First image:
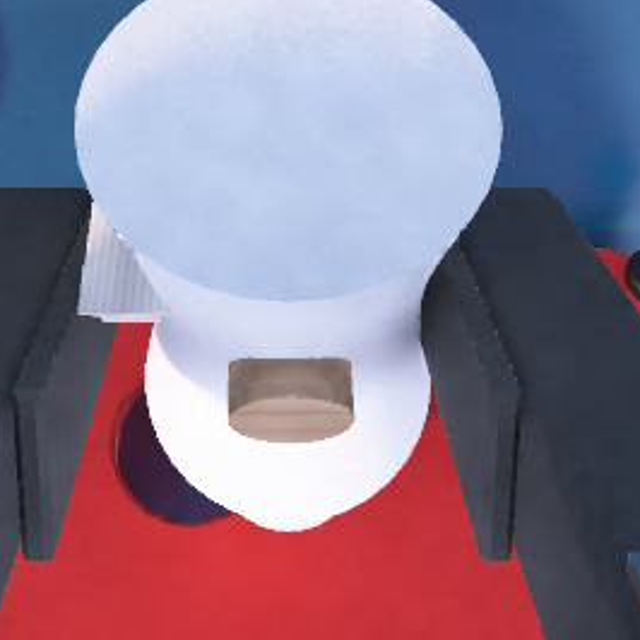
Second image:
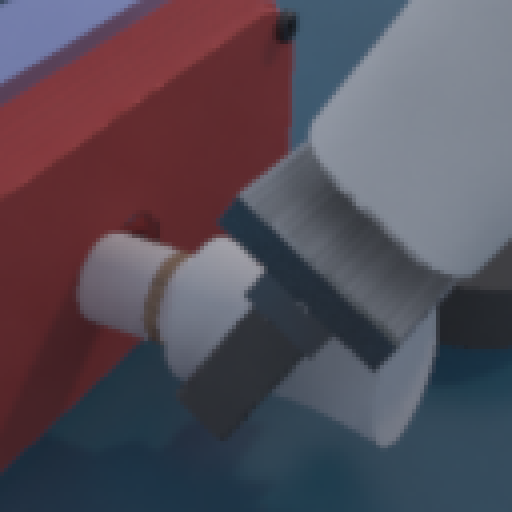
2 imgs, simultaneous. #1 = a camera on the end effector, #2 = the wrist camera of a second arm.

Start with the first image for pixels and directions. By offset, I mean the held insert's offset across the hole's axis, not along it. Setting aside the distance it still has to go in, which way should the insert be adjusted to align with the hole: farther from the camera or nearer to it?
Farther
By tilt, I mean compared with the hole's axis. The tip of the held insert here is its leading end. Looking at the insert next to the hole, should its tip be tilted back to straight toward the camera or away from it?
Its tip should be tilted back toward the camera.
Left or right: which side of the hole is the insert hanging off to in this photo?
right
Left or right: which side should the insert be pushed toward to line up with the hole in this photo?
left
